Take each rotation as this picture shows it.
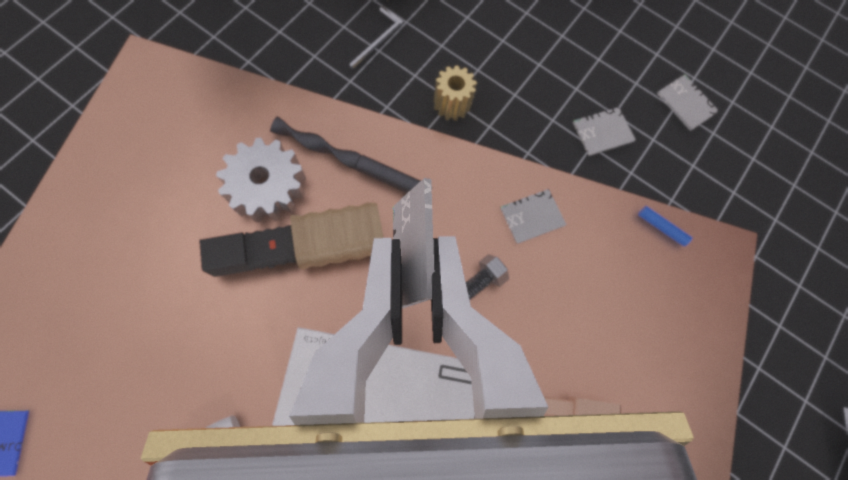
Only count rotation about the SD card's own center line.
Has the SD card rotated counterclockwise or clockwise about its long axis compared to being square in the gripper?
Clockwise
